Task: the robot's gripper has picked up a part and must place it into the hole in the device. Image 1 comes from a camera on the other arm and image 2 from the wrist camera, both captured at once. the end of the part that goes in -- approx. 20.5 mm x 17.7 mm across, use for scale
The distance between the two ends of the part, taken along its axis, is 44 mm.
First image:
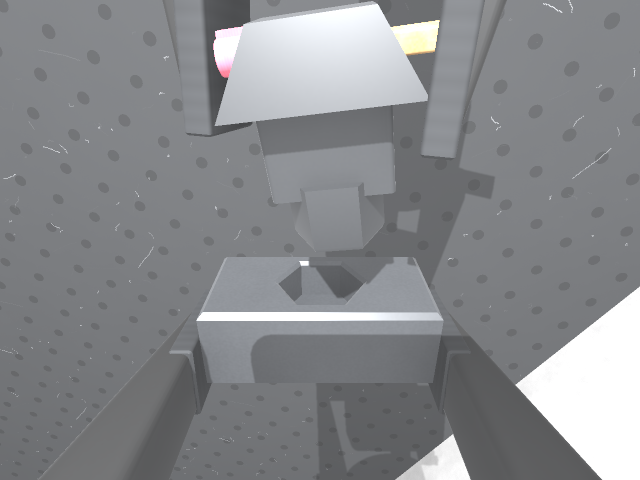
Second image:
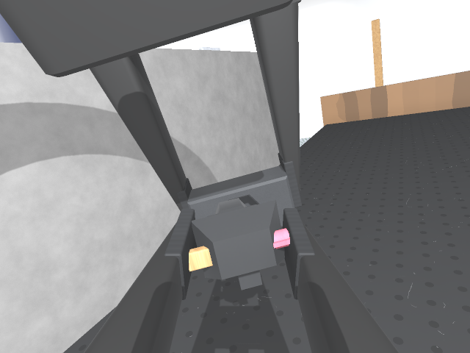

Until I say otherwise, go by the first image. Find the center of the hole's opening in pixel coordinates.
(320, 280)
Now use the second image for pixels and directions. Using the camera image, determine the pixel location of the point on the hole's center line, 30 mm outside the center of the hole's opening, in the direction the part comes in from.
(246, 241)
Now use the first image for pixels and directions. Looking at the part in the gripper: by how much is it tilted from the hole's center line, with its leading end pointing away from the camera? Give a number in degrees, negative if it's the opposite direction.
+6.9
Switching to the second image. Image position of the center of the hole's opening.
(243, 214)
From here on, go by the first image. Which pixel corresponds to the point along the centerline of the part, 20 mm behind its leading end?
(329, 145)
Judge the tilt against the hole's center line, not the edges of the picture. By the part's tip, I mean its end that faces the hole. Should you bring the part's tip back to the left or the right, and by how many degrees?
The left, 7.4°
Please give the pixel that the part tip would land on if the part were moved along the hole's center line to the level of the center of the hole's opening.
(338, 303)
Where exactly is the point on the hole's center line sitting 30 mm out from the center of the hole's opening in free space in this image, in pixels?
(321, 176)
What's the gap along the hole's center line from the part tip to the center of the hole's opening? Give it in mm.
20.5 mm
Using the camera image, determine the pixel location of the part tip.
(339, 229)
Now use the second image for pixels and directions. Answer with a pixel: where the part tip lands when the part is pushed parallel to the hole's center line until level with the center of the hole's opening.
(231, 200)
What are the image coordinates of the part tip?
(232, 216)
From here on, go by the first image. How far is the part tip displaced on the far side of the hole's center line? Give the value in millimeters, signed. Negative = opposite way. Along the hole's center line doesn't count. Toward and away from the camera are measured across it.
-10.7
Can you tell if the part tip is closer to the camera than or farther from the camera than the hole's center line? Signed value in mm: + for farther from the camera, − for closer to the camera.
-10.7
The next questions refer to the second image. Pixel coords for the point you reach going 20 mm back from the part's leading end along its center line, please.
(237, 230)
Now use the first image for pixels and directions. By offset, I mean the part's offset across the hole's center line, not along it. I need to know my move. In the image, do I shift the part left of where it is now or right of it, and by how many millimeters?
Left of it, 4.6 mm
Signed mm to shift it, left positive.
4.6 mm
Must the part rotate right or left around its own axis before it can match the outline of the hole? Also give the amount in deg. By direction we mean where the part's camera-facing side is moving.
4.0 degrees right
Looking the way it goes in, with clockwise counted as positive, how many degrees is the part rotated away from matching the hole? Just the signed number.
+4.0
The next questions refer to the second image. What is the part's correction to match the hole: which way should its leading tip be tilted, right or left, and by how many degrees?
Right, 6.1 degrees
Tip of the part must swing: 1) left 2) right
2
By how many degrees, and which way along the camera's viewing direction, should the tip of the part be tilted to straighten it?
8.0° toward the camera
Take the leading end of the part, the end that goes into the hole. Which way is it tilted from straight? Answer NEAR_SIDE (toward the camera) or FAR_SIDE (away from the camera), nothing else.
FAR_SIDE
